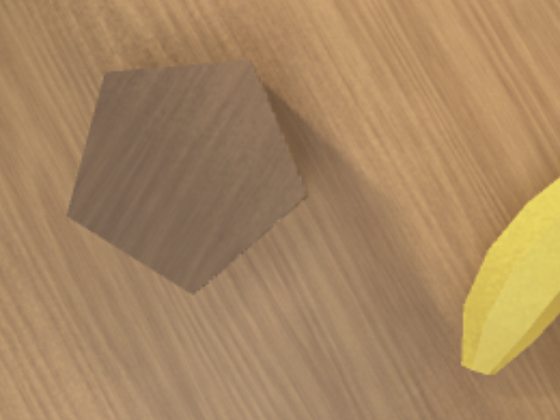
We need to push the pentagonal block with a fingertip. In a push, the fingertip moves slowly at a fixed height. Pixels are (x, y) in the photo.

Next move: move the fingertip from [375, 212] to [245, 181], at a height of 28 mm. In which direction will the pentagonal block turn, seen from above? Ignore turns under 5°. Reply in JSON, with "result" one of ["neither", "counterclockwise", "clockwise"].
{"result": "neither"}
